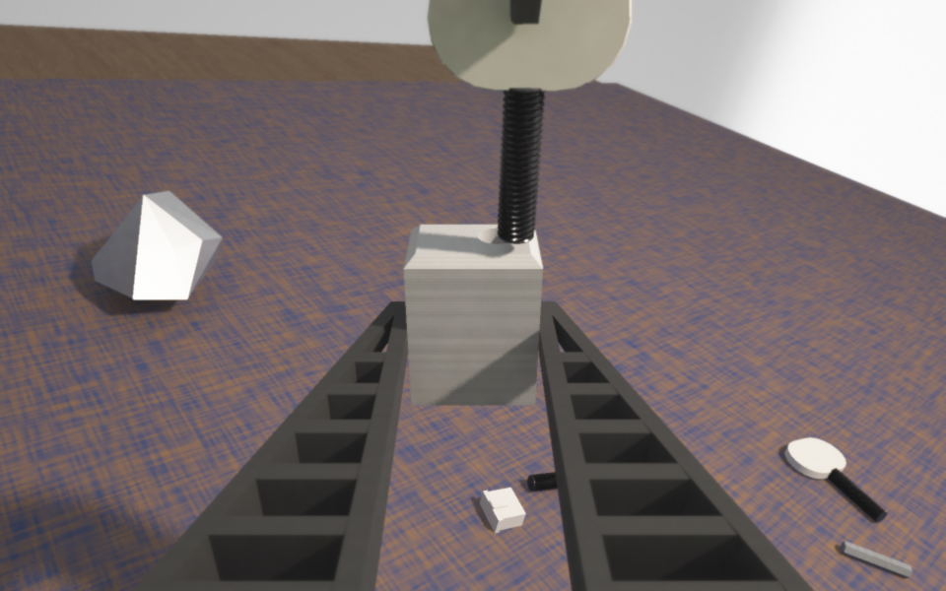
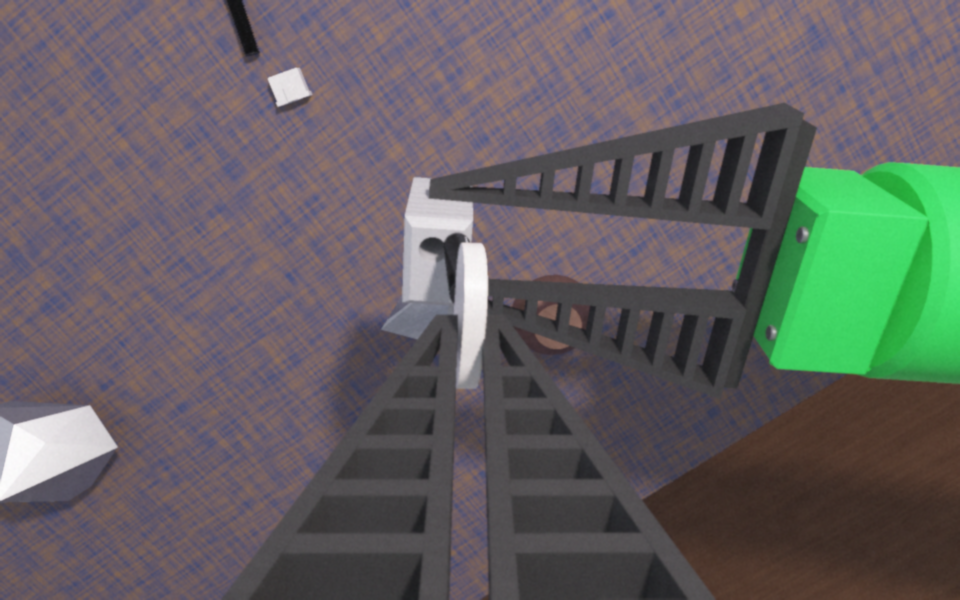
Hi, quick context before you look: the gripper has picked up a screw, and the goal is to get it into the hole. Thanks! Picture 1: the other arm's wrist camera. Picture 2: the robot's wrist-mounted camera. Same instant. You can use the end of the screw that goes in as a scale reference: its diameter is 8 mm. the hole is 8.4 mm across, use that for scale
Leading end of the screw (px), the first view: (515, 235)
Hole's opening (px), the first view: (496, 235)
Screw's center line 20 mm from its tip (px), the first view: (521, 144)
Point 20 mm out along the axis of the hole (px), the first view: (498, 147)
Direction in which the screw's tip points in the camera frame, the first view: [-0.02, 0.83, 0.55]
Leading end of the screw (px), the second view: (456, 244)
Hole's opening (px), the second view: (432, 249)
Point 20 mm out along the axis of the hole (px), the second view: (429, 280)
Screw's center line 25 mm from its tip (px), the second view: (463, 282)
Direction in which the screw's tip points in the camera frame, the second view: [-0.09, -0.45, 0.89]
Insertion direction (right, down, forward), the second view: [-0.01, -0.46, 0.89]
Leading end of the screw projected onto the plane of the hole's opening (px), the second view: (457, 240)
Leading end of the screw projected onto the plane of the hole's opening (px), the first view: (515, 249)
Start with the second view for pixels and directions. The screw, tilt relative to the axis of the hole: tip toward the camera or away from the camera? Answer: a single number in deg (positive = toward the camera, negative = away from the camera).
-1
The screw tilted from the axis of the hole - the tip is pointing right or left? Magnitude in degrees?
5 deg left
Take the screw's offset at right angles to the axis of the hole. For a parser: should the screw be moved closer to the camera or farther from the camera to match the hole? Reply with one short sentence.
It should be moved farther from the camera.
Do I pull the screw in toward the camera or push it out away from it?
Push it out away from the camera, 3.8 mm.
